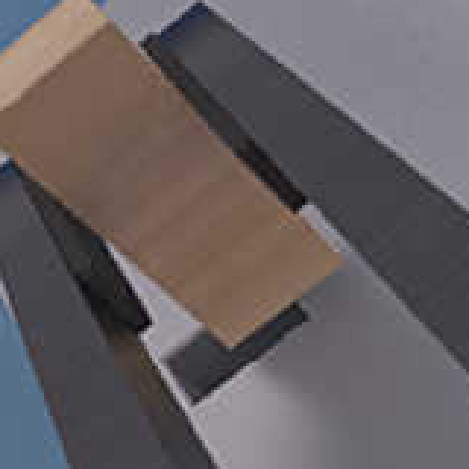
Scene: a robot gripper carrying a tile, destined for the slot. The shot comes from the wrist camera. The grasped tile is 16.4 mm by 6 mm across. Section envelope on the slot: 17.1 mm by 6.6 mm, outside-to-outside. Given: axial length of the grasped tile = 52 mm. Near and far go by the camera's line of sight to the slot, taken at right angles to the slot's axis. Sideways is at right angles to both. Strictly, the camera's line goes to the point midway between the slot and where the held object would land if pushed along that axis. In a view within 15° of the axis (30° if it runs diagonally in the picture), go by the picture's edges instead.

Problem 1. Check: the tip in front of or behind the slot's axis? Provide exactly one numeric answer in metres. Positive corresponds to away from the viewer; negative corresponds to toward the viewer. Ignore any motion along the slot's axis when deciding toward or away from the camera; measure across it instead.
-0.0014
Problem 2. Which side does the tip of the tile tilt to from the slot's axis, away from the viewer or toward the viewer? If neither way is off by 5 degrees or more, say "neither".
neither
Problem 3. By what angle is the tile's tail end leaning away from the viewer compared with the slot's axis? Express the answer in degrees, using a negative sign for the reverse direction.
-1
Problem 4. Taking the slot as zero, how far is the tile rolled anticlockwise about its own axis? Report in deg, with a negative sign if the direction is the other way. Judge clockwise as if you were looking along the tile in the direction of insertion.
0
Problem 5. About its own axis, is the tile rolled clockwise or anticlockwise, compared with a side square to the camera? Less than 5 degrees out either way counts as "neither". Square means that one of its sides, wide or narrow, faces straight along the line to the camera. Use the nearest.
clockwise
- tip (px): [272, 287]
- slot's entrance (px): [233, 338]
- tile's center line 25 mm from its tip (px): [166, 187]
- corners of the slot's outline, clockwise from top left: [162, 359], [273, 273], [309, 315], [192, 404]
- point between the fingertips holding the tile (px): [105, 119]
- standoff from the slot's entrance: 0.0034 m
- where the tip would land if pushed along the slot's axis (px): [285, 299]
